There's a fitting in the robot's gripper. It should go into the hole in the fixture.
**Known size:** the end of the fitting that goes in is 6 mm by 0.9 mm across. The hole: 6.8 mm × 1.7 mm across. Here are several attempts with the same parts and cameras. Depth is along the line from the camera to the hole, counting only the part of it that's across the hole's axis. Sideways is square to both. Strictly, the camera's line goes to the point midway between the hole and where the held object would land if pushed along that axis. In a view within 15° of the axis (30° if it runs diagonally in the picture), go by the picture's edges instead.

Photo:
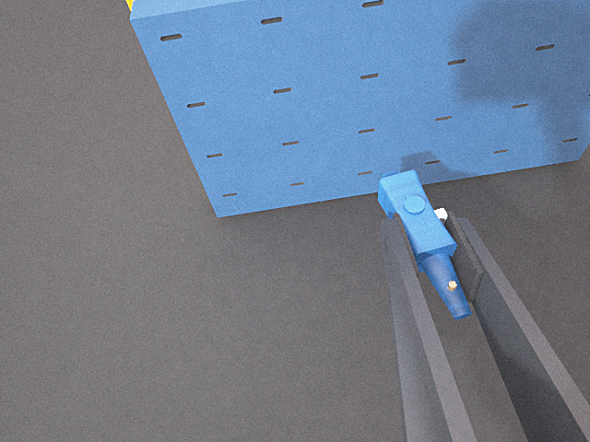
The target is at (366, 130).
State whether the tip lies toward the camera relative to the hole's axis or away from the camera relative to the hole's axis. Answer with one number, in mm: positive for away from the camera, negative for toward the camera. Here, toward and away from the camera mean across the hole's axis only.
-3
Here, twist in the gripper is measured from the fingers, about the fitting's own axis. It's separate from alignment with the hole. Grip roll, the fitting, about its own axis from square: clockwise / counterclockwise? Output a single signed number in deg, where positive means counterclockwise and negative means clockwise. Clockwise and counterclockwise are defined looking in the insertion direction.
6
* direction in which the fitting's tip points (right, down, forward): [-0.24, -0.78, 0.58]

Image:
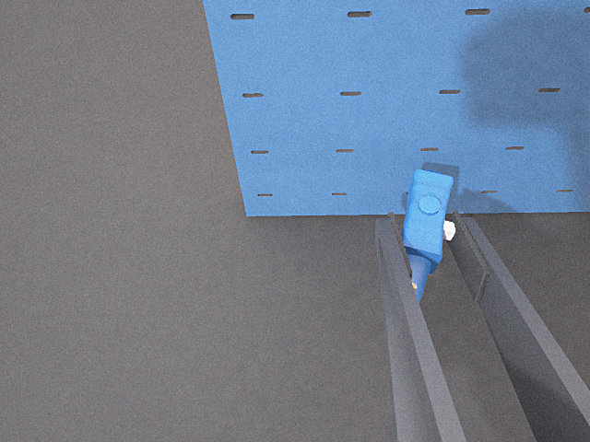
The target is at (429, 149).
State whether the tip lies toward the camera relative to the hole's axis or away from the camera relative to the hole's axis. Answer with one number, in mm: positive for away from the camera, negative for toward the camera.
2
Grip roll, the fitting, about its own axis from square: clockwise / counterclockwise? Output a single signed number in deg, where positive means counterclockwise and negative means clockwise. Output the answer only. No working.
0
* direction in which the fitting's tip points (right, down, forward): [0.30, -0.80, 0.51]

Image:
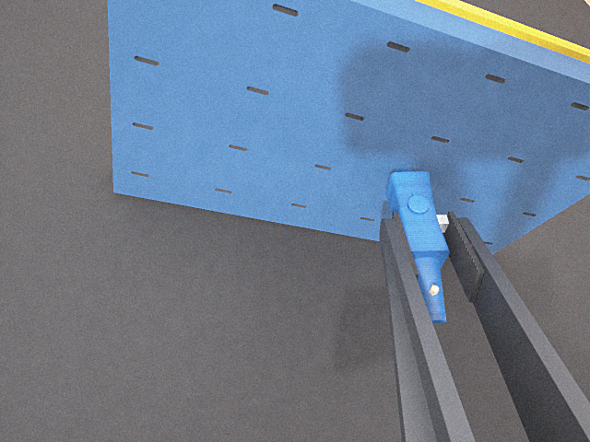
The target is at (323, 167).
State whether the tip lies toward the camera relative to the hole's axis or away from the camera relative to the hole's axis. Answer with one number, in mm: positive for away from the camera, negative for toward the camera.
6
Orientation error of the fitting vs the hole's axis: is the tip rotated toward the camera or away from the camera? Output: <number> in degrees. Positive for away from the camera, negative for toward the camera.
2
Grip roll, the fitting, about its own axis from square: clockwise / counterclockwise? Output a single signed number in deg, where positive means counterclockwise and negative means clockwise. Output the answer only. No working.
0
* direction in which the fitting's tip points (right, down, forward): [-0.03, -0.83, 0.56]

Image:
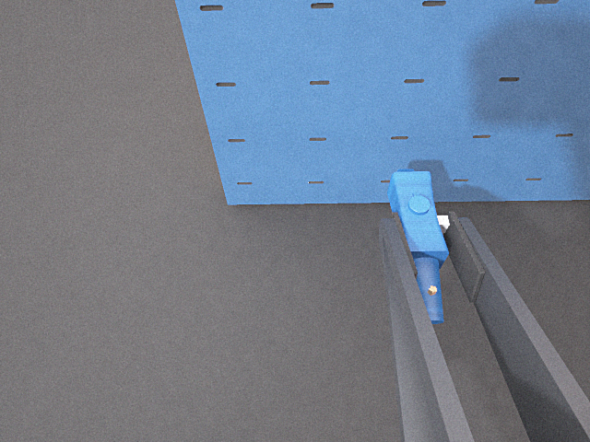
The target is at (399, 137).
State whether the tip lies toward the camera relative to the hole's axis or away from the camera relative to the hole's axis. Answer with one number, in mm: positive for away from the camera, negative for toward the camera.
0
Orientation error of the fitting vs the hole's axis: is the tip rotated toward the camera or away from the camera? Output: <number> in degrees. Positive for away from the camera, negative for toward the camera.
0
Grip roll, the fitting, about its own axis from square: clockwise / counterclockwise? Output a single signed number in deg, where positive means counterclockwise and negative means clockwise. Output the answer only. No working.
0
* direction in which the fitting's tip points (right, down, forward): [0.00, -0.83, 0.55]

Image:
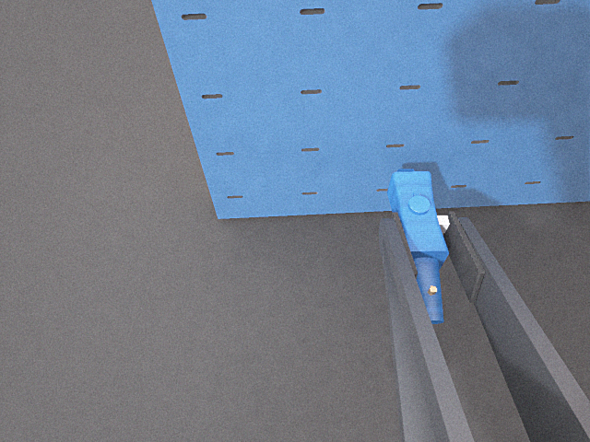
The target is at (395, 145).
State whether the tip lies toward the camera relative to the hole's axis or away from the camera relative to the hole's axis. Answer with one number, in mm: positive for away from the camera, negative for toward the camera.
4
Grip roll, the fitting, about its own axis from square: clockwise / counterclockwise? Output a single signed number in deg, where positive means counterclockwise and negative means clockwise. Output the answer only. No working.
0
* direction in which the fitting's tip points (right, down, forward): [0.00, -0.83, 0.55]

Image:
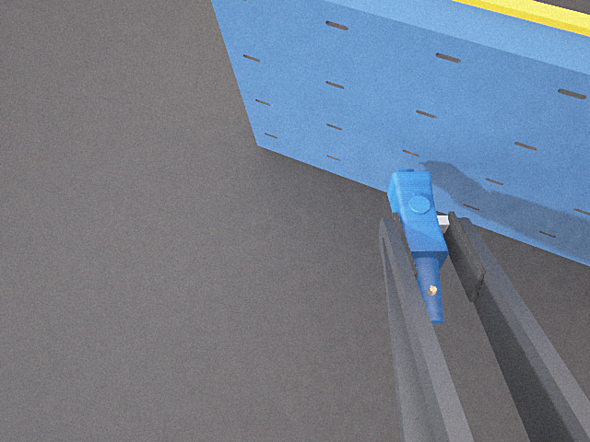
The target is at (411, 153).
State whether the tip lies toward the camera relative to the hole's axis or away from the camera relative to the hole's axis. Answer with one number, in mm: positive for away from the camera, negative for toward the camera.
-4
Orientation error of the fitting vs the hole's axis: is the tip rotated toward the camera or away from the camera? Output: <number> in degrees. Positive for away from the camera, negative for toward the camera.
16
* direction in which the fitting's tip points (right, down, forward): [0.00, -0.83, 0.55]

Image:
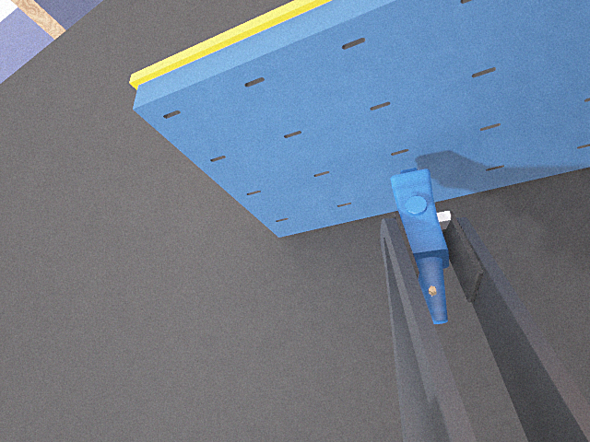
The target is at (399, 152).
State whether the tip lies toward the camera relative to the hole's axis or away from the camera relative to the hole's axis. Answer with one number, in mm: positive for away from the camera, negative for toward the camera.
1
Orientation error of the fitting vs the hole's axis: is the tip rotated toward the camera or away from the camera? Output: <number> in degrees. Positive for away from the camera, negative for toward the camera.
4
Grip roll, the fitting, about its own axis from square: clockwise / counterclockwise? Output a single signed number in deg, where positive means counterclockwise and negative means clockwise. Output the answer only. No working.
17
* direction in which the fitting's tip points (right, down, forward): [0.00, -0.83, 0.55]

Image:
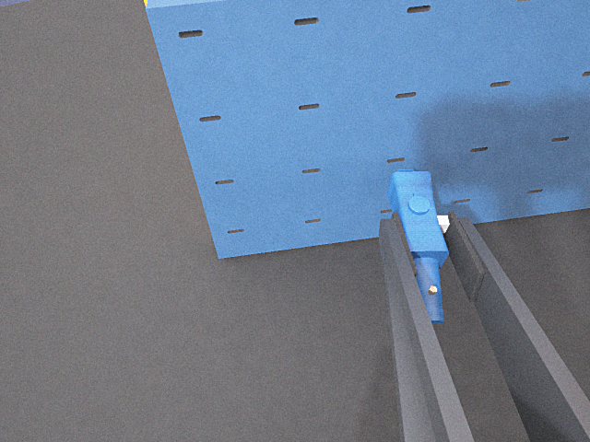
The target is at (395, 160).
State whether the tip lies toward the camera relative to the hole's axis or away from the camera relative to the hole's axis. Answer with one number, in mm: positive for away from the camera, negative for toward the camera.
3
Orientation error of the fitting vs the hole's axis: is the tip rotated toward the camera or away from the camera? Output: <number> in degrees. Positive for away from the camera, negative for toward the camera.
-5
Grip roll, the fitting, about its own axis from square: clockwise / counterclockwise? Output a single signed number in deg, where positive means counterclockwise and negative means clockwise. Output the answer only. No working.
0
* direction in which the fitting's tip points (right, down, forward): [0.00, -0.83, 0.55]
